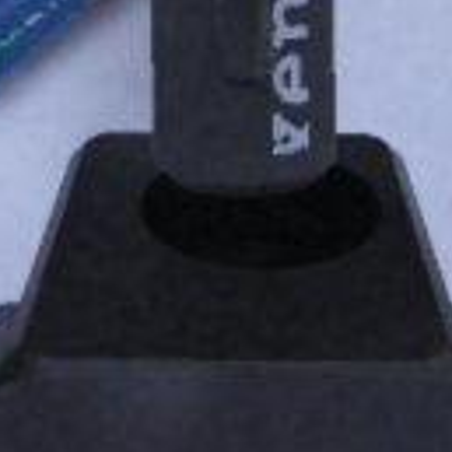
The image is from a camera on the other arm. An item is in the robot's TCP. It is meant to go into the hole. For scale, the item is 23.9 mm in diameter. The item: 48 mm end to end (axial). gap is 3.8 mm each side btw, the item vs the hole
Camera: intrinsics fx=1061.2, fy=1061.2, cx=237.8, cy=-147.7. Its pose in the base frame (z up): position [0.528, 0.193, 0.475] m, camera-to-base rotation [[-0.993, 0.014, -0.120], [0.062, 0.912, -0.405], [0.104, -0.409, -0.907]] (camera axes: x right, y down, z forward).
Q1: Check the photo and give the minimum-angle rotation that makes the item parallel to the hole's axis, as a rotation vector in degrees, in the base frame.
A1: [-9, 0, 0]

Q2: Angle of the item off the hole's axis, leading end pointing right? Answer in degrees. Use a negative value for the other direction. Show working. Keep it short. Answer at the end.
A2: Leading end at [244, 169]
10 mm back along its center line: [243, 93]
If it were straight, that would be at [245, 97]
The difference has a component of 1.7 px left
At about 7.7 px/mm, that's 1.7 / 7.7 = 0.2 mm
Its rear end leans asin(0.2 / 10) = 1° that way, so its leading end points right
Final answer: 1

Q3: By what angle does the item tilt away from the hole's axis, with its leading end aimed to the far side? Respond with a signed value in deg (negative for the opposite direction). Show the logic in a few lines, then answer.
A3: Leading end at [244, 169]
10 mm back along its center line: [243, 93]
If it were straight, that would be at [245, 97]
The difference has a component of 4.5 px to the far side
At about 3.04 px/mm, that's 4.5 / 3.04 = 1.5 mm
Its rear end leans asin(1.5 / 10) = 9° that way, so its leading end points to the near side
Final answer: -9

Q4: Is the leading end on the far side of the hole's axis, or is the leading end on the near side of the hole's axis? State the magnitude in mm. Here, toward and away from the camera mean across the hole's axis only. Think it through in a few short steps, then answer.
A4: Leading end at [244, 169], hole at [260, 202]
Gap along the axis ≈ 3.9 mm
Pushed straight in, it lands at [244, 197]
Its miss has a component of 4.3 px to the far side
Scale that way ≈ 3.76 px/mm
Offset = 4.3 / 3.76 = 1.1 mm
Final answer: far side, 1.1 mm

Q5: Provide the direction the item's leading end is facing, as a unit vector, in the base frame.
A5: [0.00, 0.90, -0.43]

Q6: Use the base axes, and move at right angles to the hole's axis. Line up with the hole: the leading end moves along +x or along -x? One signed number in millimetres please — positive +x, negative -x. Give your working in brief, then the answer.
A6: Move right ≈ 2.1 mm, along [-0.99, 0.08, 0.12]
Move to the far side ≈ -1.2 mm, along [-0.14, -0.55, -0.82]
x: 2.1 × -0.99 + -1.2 × -0.14 = -1.9 mm
Final answer: -1.9

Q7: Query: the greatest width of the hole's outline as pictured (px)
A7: 243 px

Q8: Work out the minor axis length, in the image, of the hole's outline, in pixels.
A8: 120 px

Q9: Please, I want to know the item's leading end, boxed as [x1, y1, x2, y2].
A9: [169, 147, 320, 195]

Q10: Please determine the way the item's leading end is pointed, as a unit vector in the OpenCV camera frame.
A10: [0.01, 1.00, 0.02]

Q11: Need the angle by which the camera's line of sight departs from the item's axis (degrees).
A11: 72°

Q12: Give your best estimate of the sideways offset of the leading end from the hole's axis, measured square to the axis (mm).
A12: 2.4 mm
